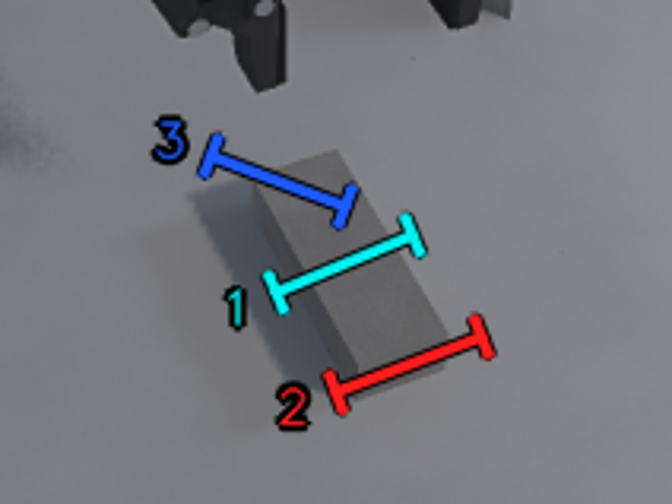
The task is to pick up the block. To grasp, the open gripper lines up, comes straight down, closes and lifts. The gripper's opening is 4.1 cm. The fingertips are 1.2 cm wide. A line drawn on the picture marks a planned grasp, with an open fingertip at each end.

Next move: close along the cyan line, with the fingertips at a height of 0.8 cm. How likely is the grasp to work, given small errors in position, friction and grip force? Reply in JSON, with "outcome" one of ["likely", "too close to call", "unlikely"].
{"outcome": "likely"}
